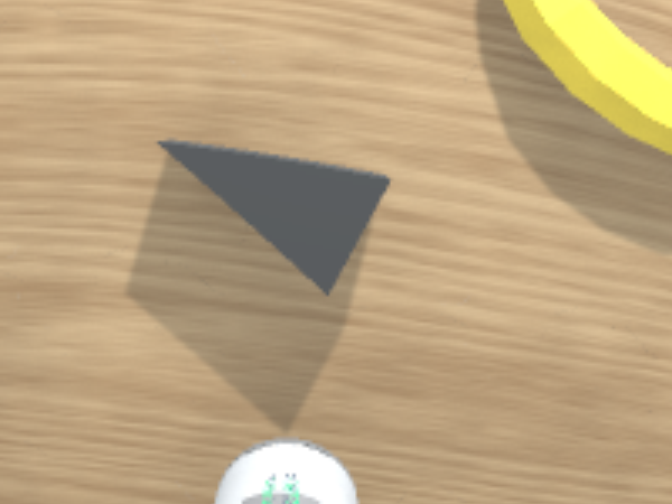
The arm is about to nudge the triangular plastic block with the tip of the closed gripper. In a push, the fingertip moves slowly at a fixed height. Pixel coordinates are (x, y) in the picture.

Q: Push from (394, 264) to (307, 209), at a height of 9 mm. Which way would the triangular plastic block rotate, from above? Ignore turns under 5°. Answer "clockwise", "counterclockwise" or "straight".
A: straight
